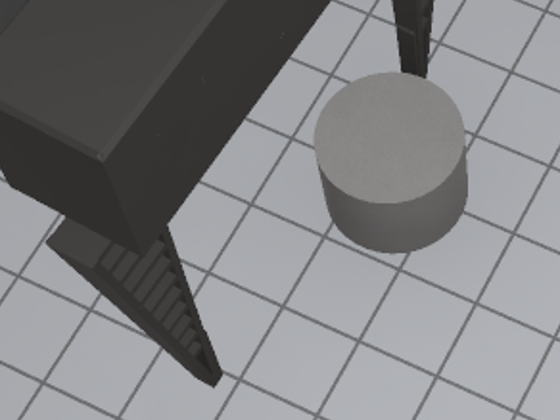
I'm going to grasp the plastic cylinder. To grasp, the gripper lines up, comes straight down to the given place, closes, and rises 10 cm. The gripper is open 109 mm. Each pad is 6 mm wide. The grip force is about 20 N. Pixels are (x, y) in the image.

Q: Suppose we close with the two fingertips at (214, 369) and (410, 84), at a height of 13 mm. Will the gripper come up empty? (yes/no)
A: yes
